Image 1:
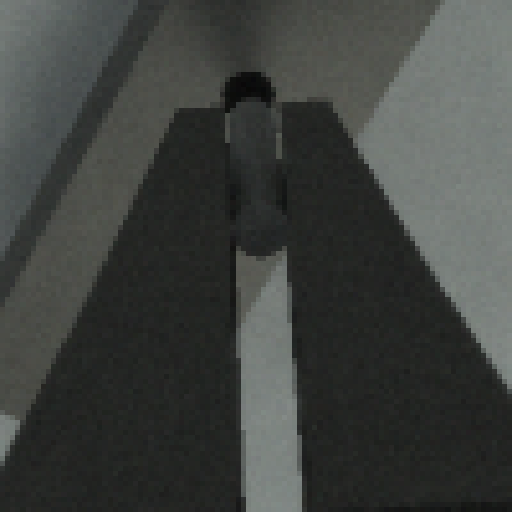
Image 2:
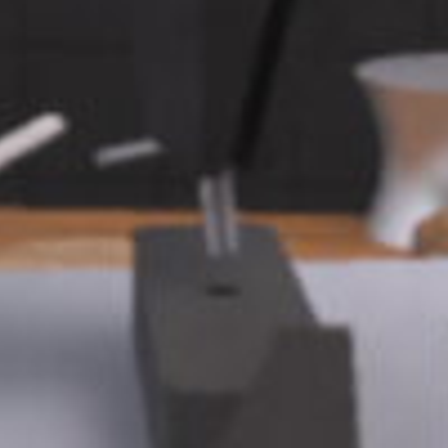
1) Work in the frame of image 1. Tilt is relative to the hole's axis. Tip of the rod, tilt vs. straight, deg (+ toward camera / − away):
-9°
